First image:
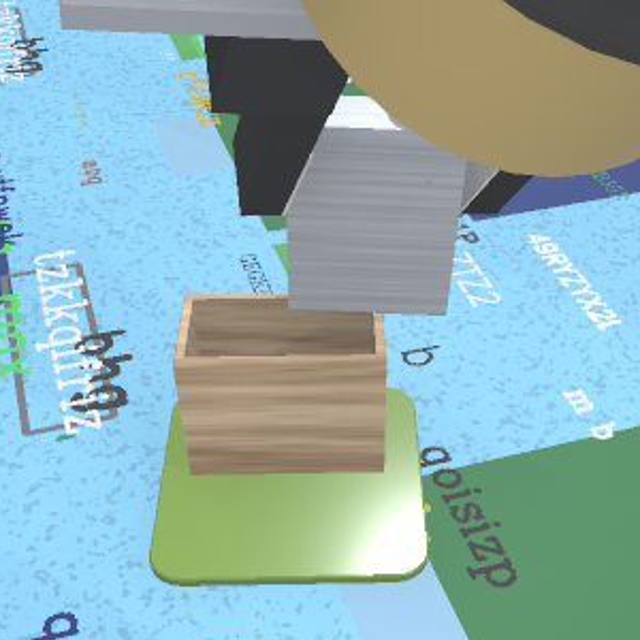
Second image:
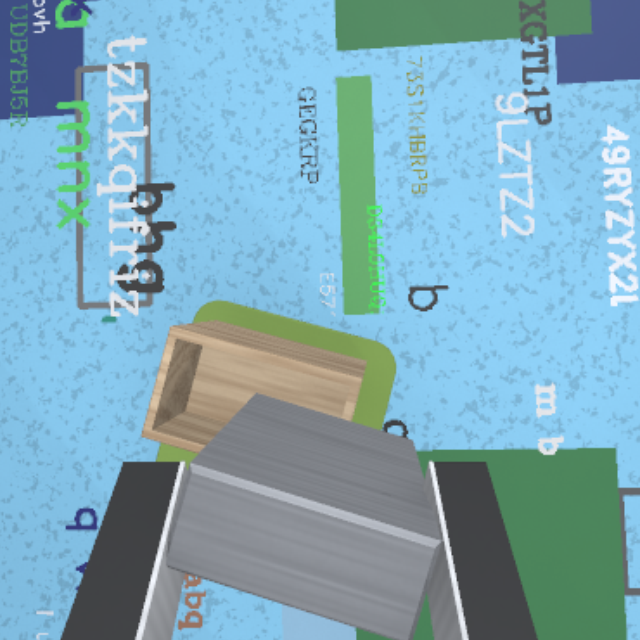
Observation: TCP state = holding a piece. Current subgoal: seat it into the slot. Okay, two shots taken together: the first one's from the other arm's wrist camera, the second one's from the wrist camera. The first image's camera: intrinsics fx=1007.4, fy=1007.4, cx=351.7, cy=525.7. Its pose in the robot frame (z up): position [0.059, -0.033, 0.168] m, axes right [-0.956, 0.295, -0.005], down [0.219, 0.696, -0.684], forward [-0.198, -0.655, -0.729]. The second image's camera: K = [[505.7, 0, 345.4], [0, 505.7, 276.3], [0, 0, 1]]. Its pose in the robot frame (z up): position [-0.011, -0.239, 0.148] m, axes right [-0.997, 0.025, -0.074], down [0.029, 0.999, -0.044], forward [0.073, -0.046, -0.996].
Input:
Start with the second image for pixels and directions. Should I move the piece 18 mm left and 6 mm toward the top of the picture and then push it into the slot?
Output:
Not yet. Swing the piece's tail end 3 deg toward the top of the picture, pivoting on its leading end. Then make that move, and slide it straight in.
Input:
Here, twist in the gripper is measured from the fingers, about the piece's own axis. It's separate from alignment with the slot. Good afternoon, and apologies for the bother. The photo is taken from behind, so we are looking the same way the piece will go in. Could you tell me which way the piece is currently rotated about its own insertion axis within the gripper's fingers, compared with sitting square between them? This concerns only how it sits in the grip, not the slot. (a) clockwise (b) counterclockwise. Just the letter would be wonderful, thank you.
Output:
a
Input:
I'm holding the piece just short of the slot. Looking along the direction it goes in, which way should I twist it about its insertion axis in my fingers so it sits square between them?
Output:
Counterclockwise
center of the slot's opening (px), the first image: (281,325)
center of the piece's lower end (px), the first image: (367,295)
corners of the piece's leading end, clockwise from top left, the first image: (294,275), (439,281), (442,315), (291,309)
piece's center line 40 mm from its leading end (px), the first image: (378,115)
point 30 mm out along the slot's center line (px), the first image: (272,201)
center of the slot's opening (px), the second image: (249,408)
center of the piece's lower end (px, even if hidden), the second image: (325,447)
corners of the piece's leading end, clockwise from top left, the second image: (259,396), (407,441), (391,498), (243,452)
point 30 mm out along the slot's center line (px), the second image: (201,447)
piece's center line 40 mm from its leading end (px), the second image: (299,554)
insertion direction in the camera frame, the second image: [0.07, 0.04, 1.00]
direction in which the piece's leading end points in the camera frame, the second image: [0.04, 0.00, 1.00]
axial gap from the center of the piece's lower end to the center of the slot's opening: 8 mm
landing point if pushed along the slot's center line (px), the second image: (329,436)
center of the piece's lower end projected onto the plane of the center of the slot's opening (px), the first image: (366,327)
